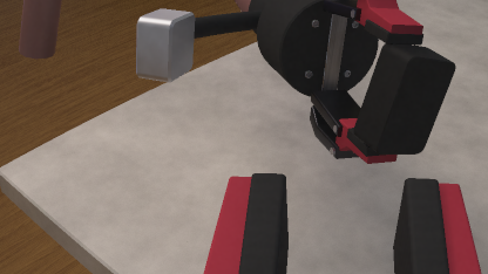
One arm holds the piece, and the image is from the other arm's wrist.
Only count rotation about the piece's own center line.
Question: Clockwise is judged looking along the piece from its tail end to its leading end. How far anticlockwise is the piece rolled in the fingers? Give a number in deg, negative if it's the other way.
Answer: 9
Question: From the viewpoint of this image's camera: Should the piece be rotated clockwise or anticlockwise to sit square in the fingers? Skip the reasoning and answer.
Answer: Anticlockwise
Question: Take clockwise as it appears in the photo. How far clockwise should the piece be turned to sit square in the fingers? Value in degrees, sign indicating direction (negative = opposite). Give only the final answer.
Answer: -9
